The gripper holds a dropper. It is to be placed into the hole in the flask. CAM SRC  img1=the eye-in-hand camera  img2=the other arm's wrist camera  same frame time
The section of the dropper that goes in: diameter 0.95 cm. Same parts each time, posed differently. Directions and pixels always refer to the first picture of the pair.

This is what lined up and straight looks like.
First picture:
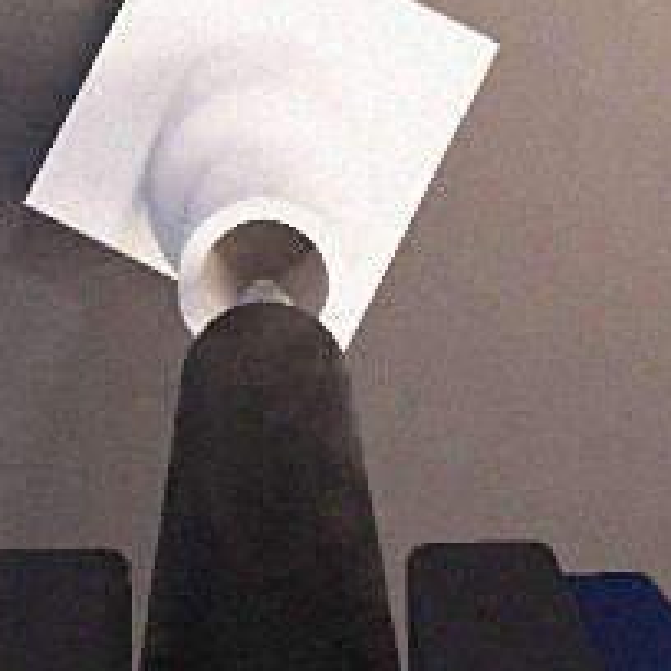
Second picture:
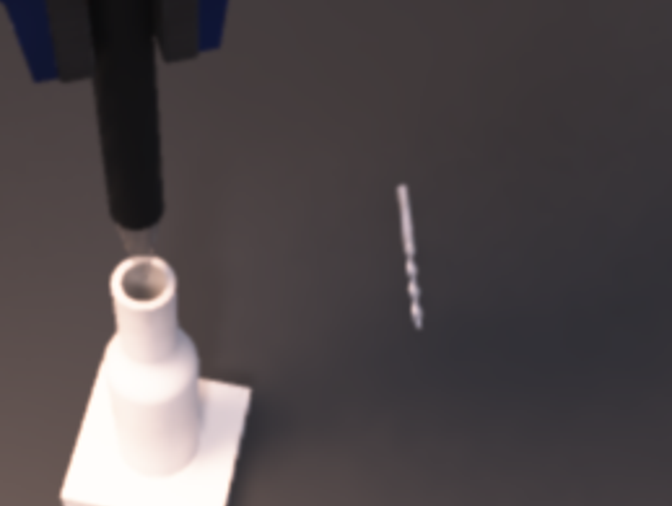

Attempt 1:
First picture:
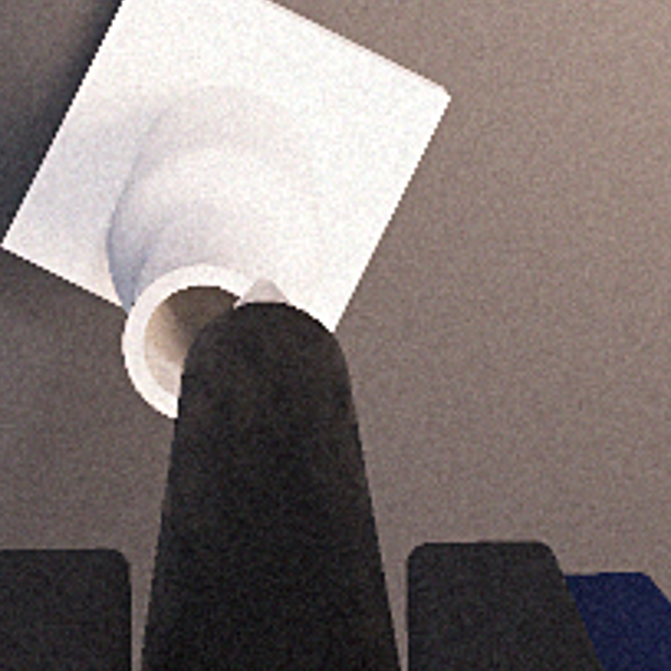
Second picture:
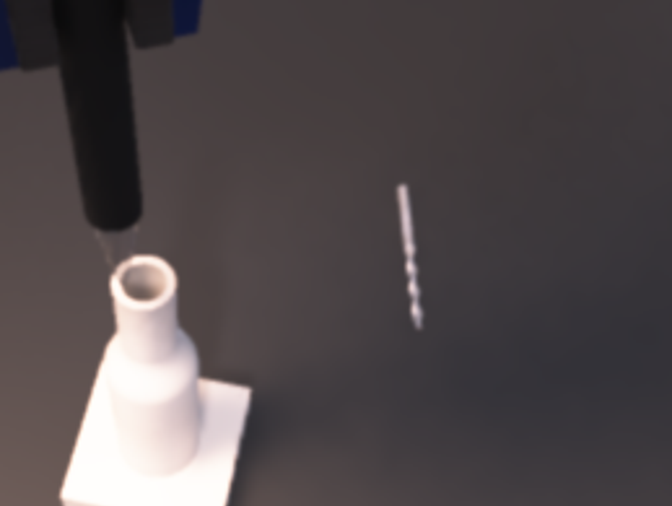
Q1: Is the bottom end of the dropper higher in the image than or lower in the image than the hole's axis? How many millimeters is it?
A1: 8.2 mm higher

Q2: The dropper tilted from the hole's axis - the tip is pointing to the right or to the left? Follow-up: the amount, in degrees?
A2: 0°
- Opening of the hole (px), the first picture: (203, 344)

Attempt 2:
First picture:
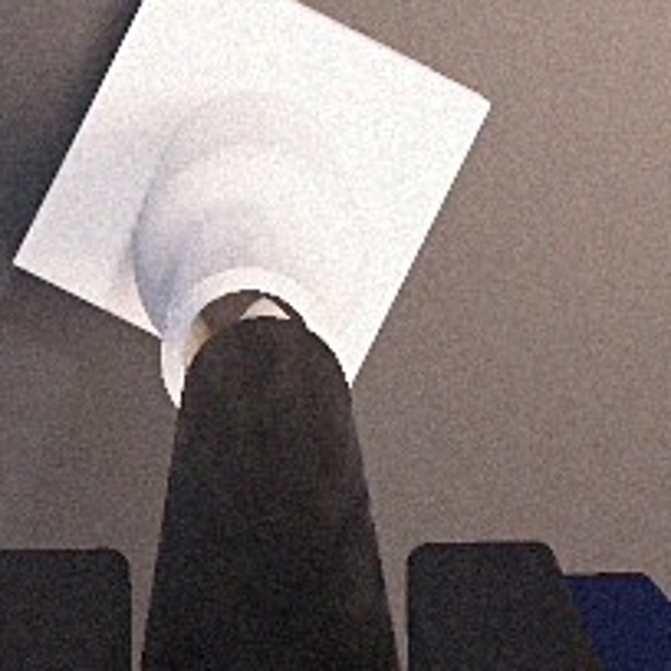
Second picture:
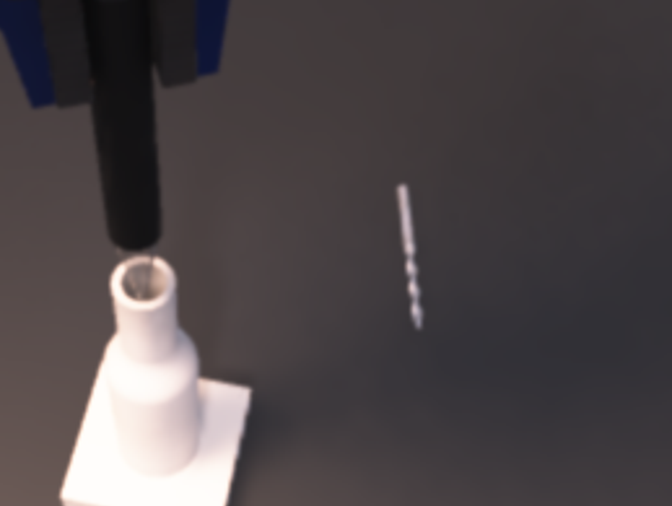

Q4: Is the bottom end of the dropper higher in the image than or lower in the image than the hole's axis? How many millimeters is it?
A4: 3.5 mm higher

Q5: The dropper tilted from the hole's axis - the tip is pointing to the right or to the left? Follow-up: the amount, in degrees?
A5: 0°
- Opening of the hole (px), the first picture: (248, 355)

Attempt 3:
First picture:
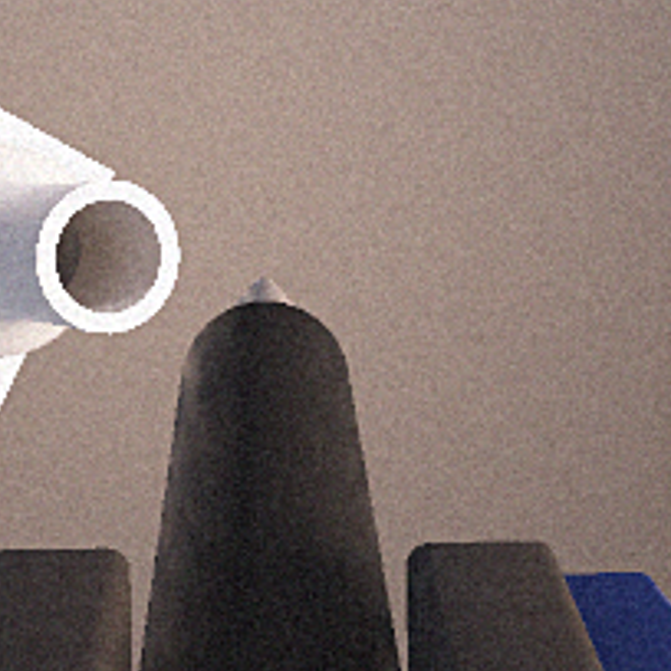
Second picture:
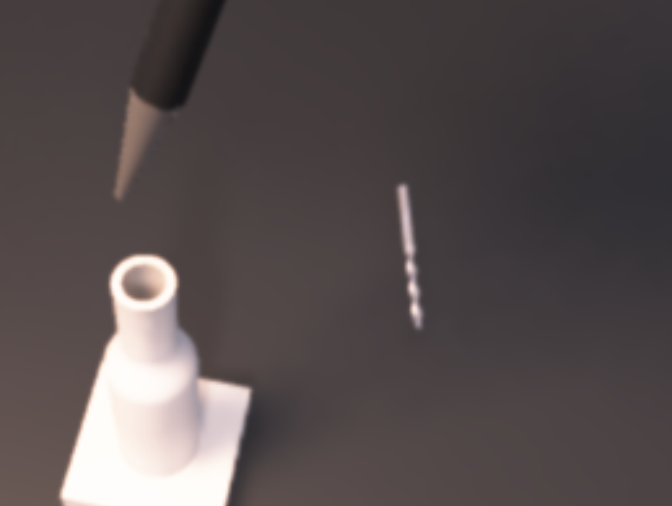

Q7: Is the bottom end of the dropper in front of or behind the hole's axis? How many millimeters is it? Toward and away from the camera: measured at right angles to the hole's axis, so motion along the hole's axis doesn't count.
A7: 3.0 mm behind

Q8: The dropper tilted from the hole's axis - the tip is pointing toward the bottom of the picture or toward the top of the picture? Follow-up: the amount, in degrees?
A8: 13° up
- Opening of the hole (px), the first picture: (109, 256)

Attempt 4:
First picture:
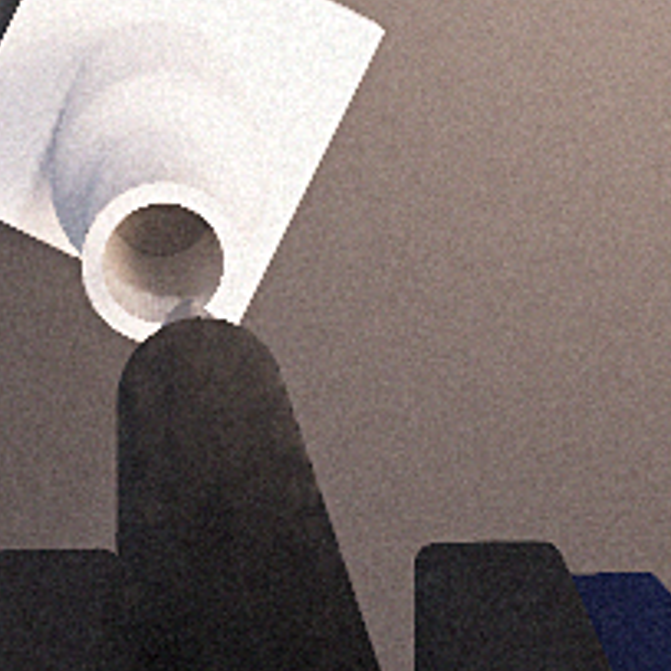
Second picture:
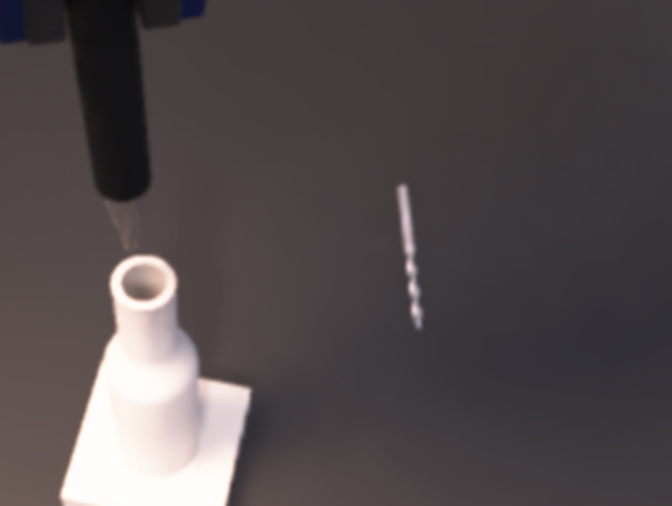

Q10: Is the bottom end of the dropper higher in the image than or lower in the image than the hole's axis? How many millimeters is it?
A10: 0.8 mm lower

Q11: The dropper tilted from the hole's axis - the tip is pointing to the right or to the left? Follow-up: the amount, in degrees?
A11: 1° left
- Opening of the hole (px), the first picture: (163, 263)

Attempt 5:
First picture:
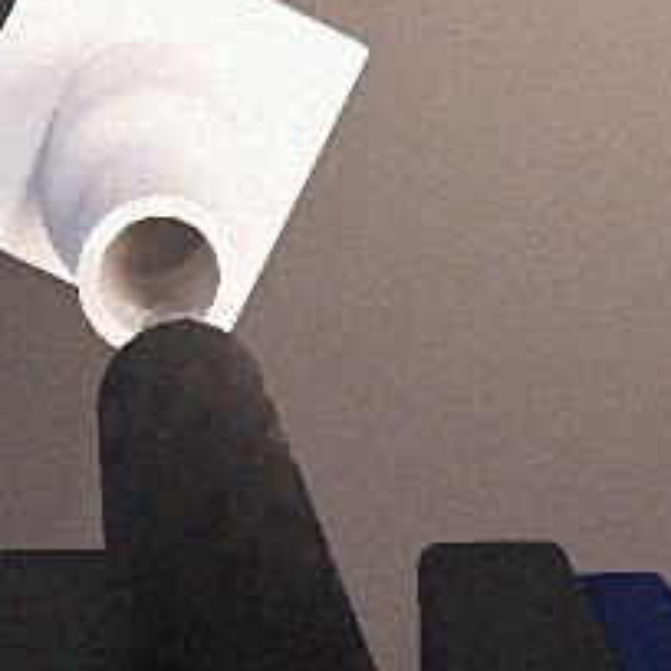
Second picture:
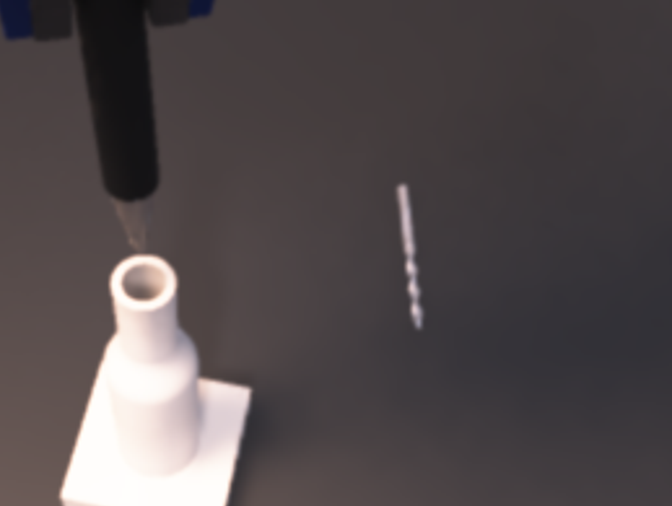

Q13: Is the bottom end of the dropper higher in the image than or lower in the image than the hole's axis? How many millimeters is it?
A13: 0.2 mm lower

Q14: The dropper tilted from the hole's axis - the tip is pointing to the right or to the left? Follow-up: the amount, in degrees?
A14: 1° left
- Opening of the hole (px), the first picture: (159, 276)
